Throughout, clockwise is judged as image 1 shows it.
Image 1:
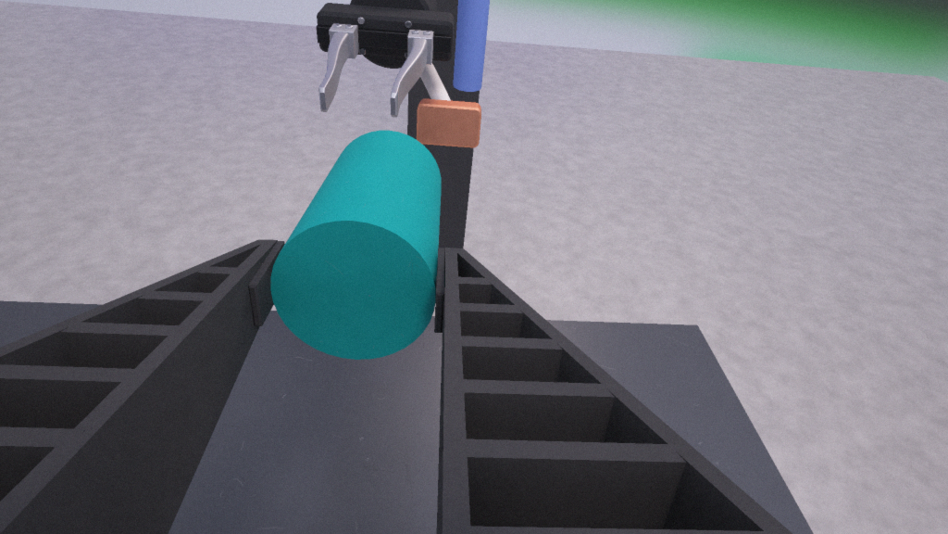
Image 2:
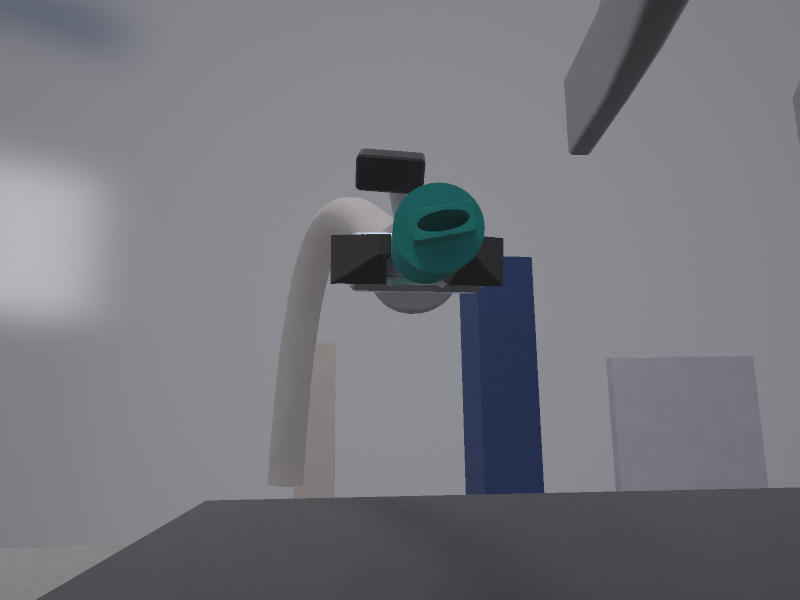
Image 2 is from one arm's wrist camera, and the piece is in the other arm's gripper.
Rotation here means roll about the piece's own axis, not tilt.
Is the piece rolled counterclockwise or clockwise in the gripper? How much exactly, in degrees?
11 degrees clockwise
